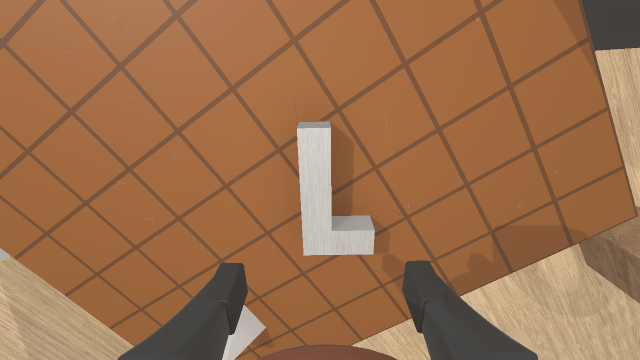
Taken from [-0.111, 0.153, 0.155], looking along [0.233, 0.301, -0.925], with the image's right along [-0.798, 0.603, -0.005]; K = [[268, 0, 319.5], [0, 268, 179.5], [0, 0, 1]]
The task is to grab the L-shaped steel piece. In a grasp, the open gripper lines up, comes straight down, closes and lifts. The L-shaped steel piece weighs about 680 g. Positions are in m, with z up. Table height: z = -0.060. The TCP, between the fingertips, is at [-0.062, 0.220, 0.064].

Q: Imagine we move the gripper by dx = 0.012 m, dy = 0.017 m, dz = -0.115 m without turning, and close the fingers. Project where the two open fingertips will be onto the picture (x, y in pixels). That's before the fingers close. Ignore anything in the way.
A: [283, 201] and [363, 200]

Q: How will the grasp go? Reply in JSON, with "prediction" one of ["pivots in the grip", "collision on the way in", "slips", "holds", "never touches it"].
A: {"prediction": "holds"}

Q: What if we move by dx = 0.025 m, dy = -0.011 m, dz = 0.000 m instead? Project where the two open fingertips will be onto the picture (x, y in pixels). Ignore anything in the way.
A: [187, 288] and [340, 287]

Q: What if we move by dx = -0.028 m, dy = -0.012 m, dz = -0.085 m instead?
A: [295, 159] and [395, 158]
